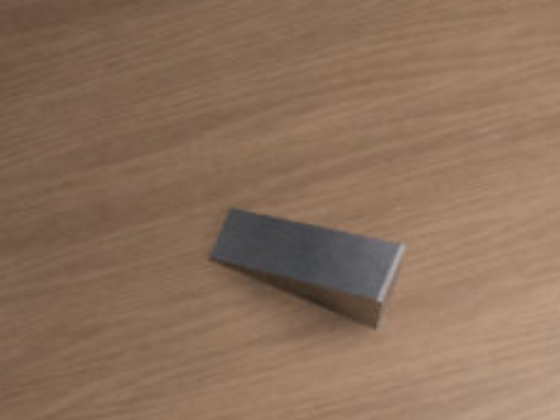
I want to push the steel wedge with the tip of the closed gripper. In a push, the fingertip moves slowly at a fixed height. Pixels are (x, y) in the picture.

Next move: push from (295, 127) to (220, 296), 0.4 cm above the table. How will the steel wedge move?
It slides, and turns counterclockwise by about 45° (seen from above).

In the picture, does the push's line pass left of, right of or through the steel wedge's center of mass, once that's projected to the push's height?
Left of it

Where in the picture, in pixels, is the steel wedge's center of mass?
(327, 269)

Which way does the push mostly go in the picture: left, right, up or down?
down
